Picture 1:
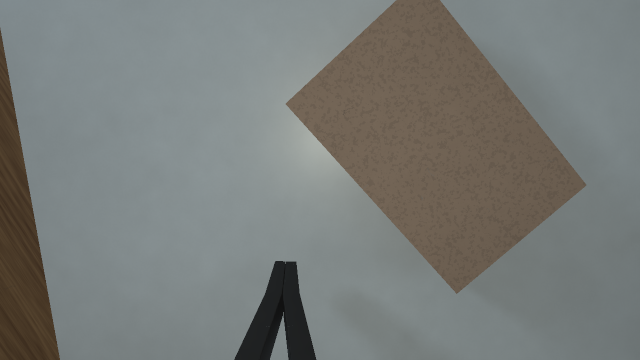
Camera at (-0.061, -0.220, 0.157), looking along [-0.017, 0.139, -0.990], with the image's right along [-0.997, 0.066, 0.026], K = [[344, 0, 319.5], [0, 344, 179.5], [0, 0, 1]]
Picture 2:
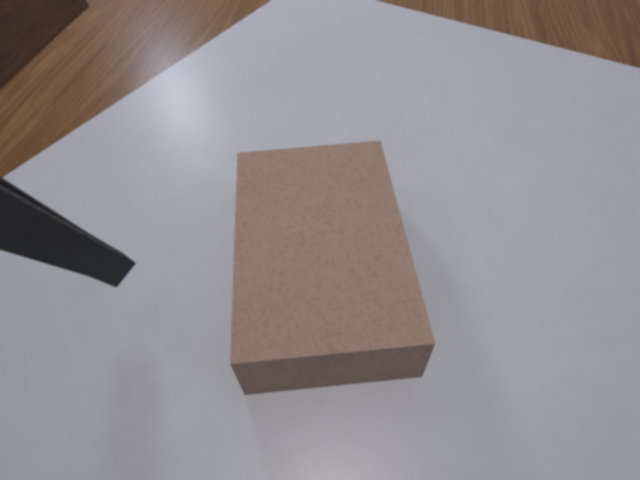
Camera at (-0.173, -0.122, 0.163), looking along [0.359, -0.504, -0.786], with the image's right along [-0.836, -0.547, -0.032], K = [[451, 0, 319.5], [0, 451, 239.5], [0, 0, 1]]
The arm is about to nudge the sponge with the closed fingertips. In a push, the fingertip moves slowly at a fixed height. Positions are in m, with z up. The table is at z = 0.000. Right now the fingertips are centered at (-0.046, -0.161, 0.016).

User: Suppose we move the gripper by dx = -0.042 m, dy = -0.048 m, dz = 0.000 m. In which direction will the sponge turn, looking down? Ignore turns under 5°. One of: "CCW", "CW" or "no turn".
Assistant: CW
